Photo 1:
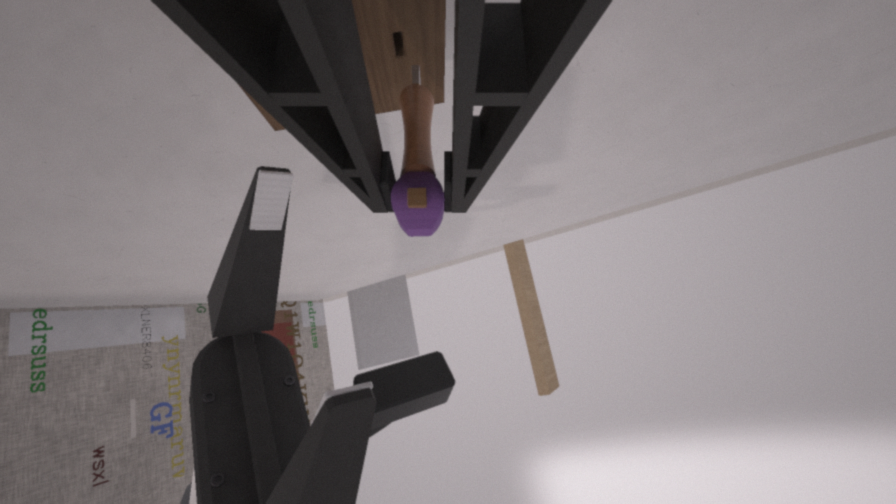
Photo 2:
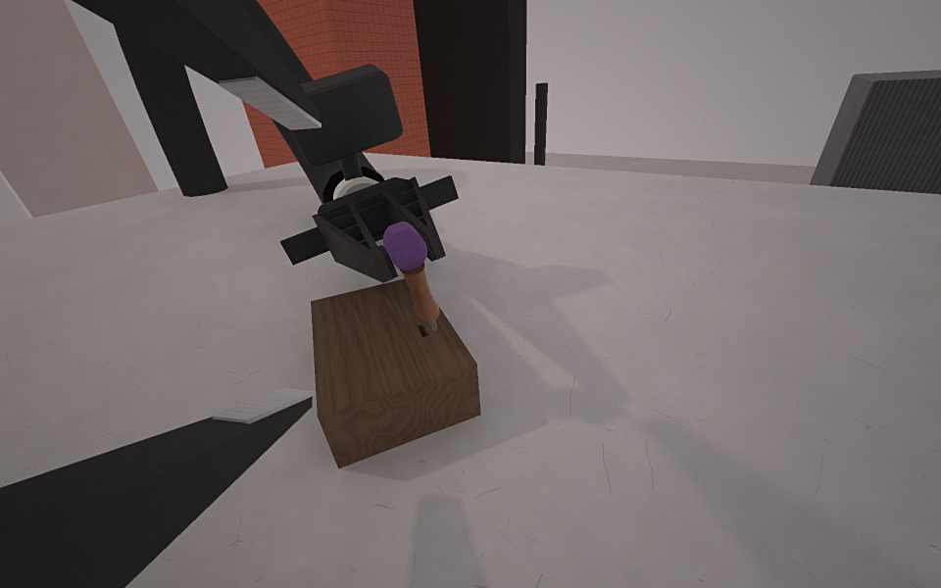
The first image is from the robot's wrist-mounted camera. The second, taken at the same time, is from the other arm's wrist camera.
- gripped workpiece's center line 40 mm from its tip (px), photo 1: x=418, y=205
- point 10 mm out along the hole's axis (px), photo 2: x=419, y=311
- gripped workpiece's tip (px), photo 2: x=432, y=325
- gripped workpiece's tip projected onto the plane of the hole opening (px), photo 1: x=413, y=58
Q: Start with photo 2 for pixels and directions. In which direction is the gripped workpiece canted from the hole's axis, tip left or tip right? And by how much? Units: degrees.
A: right, 9 degrees
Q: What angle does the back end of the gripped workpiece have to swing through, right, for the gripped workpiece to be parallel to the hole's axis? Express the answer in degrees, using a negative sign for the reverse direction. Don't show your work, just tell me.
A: +9
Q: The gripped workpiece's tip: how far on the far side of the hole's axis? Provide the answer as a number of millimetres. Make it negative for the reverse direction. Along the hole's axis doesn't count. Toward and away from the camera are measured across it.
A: -6
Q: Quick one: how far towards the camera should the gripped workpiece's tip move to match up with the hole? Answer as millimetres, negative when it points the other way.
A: -6
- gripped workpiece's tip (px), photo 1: x=416, y=74
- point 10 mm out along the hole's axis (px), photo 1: x=405, y=76
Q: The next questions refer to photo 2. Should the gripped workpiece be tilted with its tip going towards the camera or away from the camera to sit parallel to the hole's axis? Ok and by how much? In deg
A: towards, 3 degrees
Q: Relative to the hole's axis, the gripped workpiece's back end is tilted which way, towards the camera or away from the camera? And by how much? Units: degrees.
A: towards, 3 degrees
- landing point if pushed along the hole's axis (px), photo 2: x=434, y=335
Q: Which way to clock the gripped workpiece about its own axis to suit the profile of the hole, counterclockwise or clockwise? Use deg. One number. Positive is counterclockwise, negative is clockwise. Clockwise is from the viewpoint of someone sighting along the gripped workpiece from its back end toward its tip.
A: 0
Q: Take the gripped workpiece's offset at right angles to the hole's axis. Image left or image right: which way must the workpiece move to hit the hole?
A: Image left
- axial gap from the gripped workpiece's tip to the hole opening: 5 mm
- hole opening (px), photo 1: x=399, y=45
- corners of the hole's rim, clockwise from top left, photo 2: x=417, y=325, x=422, y=323, x=428, y=335, x=422, y=336
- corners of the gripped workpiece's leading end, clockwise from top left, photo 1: x=411, y=65, x=419, y=65, x=420, y=83, x=413, y=83
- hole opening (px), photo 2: x=422, y=330
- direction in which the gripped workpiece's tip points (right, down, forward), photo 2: [0.21, 0.80, 0.56]
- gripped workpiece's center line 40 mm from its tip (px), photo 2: x=404, y=245
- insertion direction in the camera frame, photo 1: [-0.19, -0.96, 0.22]
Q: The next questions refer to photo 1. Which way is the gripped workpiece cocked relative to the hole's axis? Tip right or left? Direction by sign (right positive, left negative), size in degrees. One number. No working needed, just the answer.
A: +9
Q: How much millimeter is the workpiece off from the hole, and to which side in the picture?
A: 3 mm to the right
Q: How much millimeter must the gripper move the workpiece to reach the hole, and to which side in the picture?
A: 3 mm to the left
